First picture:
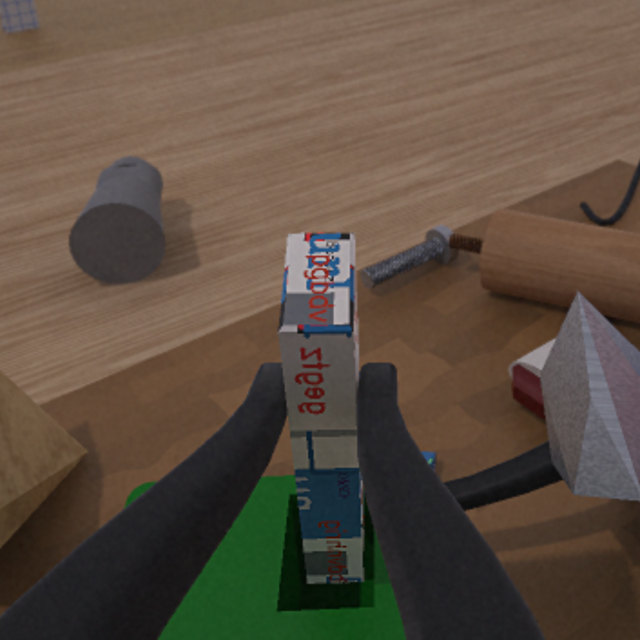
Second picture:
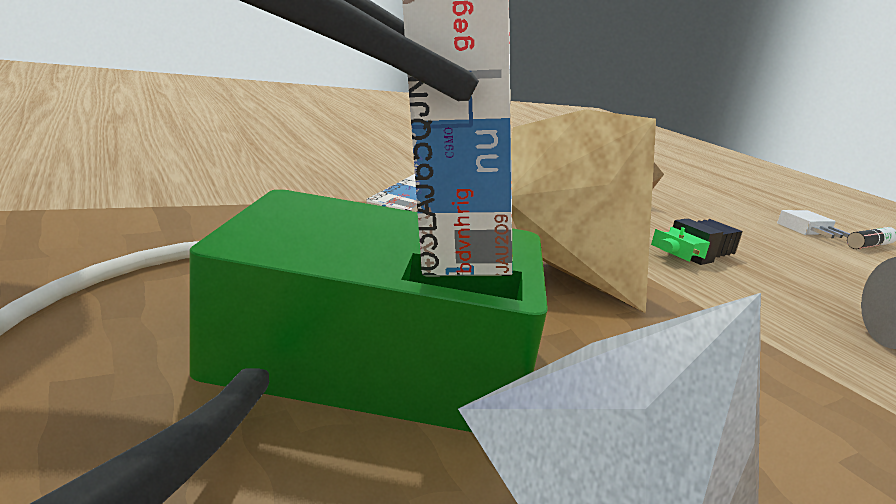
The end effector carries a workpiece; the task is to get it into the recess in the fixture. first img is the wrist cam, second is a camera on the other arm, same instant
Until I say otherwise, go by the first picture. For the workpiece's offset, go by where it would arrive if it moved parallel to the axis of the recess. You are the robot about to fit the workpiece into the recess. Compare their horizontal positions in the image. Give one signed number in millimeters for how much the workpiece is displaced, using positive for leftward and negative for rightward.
-2 mm
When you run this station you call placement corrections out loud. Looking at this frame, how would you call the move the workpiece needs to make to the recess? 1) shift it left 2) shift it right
1
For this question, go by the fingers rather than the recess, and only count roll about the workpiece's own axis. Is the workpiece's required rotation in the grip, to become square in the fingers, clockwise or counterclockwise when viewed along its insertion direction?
Clockwise
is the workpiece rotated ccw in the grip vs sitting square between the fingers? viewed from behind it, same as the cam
yes
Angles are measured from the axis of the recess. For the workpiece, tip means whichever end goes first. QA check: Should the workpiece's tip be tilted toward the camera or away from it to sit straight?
The tip should be tilted 11° toward the camera.
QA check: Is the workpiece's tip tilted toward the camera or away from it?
The tip is tilted 11° away from the camera.
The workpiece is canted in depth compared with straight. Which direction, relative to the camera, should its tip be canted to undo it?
Toward the camera
